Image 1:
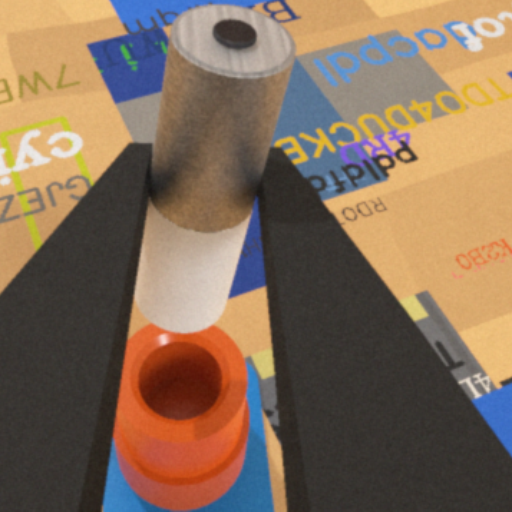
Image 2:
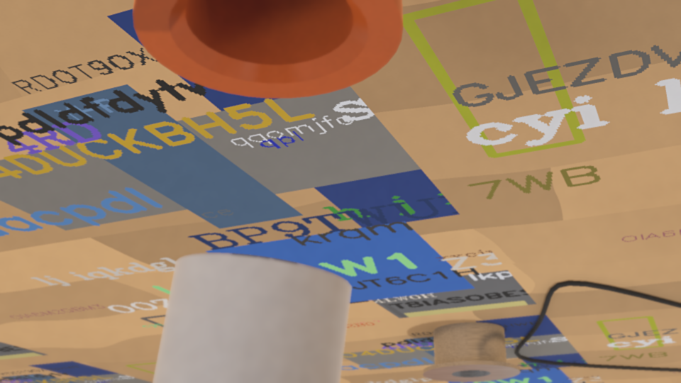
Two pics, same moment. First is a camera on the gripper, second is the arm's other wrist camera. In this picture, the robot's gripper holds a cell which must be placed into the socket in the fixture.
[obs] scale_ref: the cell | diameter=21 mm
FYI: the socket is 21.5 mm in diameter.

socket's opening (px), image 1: (180, 376)
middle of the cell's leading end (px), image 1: (180, 294)
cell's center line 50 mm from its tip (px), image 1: (214, 128)
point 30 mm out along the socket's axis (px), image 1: (179, 314)
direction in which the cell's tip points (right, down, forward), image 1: [-0.14, 0.72, 0.68]
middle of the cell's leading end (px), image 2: (264, 273)
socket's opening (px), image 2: (269, 33)
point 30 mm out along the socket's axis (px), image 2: (260, 257)
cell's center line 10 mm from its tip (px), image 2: (251, 357)
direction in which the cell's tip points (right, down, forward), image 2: [0.13, -0.95, 0.30]
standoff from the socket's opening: 30.4 mm
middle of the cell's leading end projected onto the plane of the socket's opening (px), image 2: (272, 54)
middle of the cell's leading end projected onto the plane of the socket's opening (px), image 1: (180, 358)

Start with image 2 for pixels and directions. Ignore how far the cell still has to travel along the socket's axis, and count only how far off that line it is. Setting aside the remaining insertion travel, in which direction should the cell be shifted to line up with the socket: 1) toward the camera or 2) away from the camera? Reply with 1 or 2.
1

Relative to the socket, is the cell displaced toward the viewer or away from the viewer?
Away from the viewer

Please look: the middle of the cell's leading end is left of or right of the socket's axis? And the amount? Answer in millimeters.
right, 0.5 mm

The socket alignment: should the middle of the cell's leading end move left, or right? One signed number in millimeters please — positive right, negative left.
-0.5

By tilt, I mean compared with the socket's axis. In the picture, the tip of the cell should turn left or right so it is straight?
left

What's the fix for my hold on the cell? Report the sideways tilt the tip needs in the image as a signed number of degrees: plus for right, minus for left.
-7°

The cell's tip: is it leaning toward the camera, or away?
toward

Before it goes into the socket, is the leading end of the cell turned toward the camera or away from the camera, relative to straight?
toward
